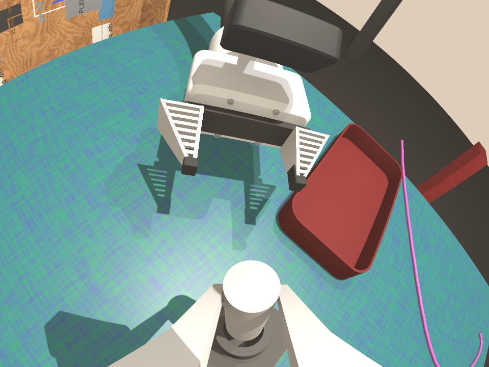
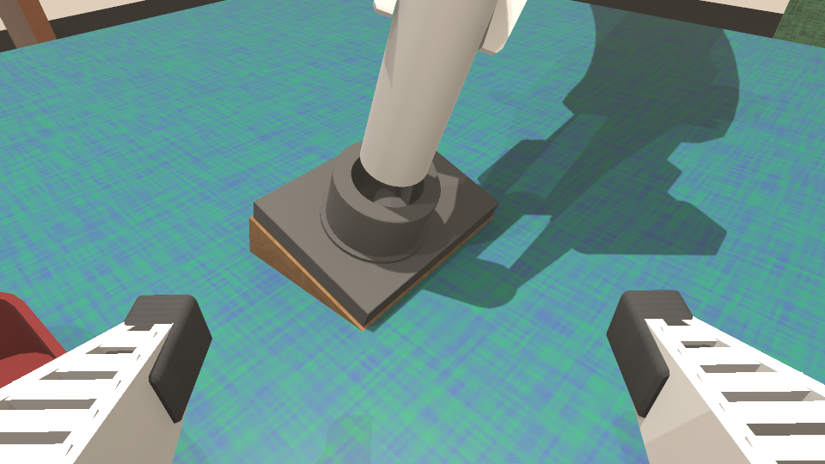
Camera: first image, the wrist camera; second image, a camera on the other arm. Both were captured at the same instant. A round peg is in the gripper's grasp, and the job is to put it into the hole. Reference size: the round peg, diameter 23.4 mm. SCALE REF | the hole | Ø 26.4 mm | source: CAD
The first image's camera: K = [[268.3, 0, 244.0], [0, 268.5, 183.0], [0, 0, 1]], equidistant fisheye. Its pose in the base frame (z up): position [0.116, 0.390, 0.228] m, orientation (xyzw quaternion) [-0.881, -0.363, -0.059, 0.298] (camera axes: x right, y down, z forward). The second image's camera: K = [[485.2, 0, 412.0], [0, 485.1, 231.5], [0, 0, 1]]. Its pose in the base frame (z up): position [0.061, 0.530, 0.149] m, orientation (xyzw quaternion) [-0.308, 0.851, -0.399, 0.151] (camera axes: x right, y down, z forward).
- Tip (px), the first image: [244, 323]
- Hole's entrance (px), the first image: [243, 328]
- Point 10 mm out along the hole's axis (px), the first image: [244, 324]
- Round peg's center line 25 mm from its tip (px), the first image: [246, 312]
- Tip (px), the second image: [394, 160]
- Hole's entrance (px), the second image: [388, 178]
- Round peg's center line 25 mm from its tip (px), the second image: [413, 101]
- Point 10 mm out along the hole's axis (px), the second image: [394, 158]
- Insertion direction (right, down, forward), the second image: [-0.26, 0.58, 0.77]
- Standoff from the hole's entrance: 10 mm
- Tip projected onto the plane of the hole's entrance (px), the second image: [388, 180]
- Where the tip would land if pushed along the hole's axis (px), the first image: [243, 326]

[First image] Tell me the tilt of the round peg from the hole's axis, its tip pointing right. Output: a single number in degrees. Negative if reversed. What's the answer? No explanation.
0.0

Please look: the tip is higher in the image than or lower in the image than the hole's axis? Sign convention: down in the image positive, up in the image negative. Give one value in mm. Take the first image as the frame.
-1

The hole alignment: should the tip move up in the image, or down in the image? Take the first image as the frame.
Down
